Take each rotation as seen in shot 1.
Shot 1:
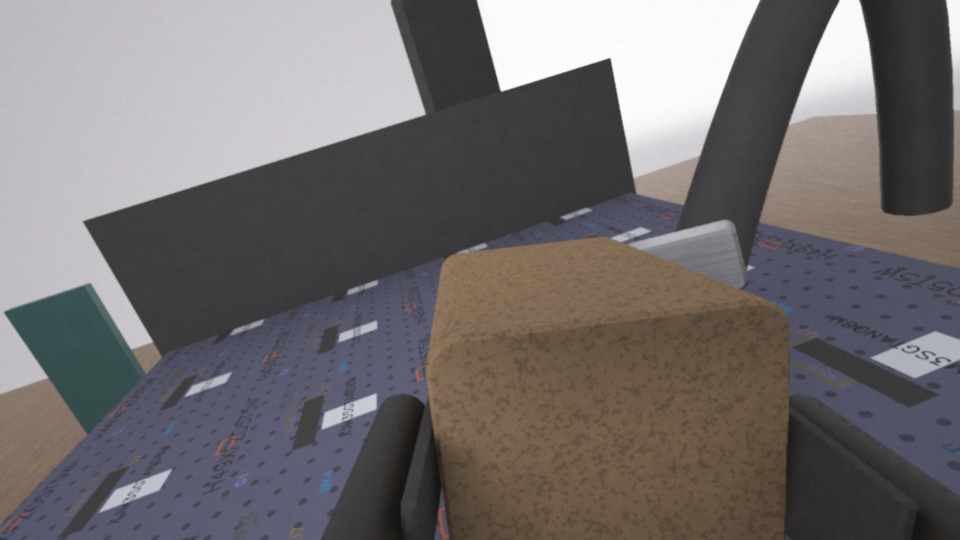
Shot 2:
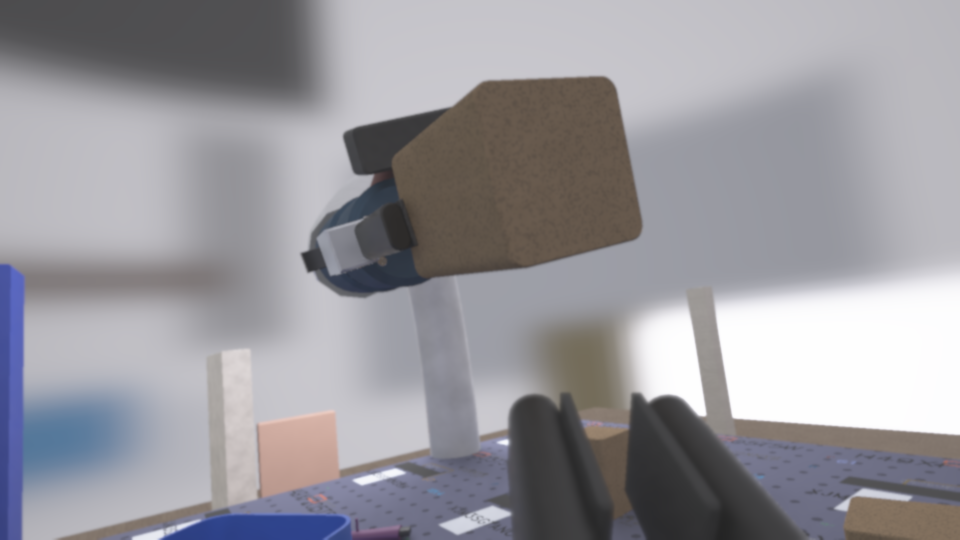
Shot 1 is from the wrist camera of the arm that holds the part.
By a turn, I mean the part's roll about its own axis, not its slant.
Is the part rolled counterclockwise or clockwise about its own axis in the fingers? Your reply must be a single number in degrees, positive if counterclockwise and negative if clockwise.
6
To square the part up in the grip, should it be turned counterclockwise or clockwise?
Clockwise
